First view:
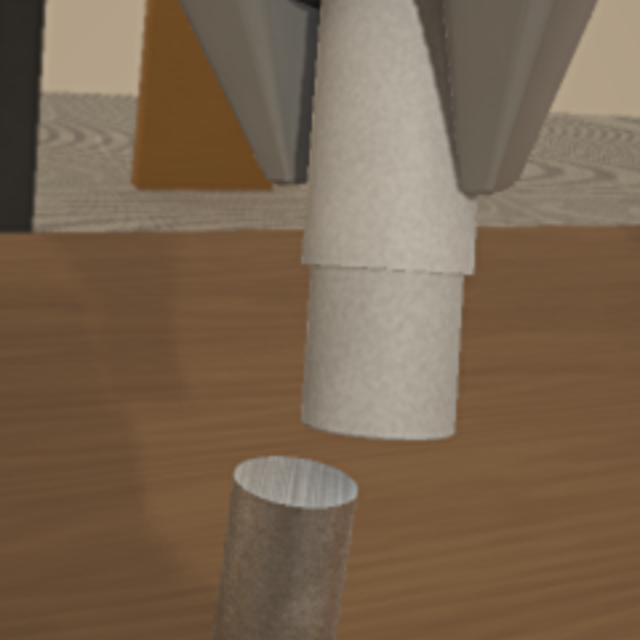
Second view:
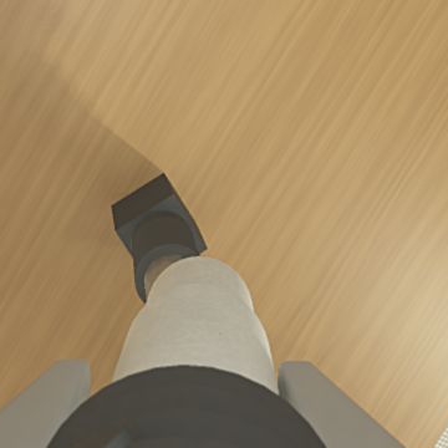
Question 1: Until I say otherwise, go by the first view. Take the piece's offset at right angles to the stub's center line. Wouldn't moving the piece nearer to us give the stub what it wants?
Yes
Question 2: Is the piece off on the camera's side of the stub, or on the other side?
the other side
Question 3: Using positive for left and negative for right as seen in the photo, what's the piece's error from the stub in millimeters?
-8.0 mm
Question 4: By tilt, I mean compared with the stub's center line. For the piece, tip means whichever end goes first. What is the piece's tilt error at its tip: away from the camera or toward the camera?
The tip is off by 11° toward the camera.
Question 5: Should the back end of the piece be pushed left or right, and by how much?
Right, 5°
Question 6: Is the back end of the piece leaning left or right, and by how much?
Left, 5°
